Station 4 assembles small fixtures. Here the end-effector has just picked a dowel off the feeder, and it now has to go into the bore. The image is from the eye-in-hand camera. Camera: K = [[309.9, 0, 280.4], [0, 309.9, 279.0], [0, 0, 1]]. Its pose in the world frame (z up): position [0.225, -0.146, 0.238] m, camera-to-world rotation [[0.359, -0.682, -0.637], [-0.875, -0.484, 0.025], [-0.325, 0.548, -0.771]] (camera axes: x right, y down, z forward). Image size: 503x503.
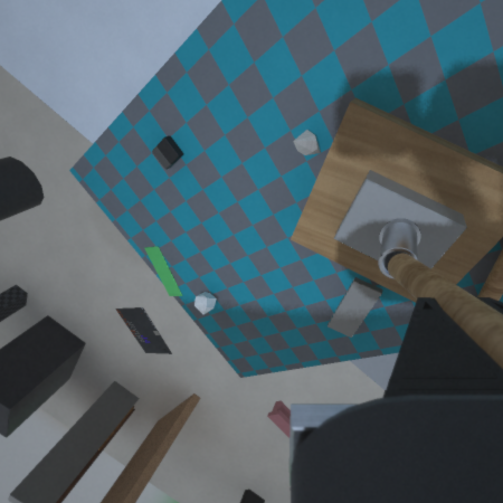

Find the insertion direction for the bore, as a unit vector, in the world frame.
[0.00, 0.00, -1.00]
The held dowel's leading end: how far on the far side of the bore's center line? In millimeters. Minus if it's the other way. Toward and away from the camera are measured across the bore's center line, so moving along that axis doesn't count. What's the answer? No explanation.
-4.3
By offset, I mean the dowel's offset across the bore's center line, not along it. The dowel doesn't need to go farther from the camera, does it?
Yes, it does.
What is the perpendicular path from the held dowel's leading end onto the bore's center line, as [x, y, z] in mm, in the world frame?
[-4.5, -0.8, 0.0]
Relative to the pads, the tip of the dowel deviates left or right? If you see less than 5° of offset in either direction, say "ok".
ok
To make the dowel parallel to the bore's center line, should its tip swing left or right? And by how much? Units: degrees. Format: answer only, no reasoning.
21° right
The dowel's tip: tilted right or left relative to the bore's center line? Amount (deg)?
21° left
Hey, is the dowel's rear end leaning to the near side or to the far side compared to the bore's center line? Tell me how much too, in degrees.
14° to the near side
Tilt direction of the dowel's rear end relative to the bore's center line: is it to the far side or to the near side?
near side
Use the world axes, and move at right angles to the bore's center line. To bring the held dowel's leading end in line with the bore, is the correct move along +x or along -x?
-x
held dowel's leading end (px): x=401, y=266
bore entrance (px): x=397, y=264
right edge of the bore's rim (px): x=412, y=264
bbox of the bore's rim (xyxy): [383, 252, 412, 275]
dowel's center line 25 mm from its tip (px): x=421, y=282
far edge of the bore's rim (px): x=397, y=275
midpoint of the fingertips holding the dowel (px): x=450, y=305
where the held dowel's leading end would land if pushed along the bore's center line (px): x=401, y=257
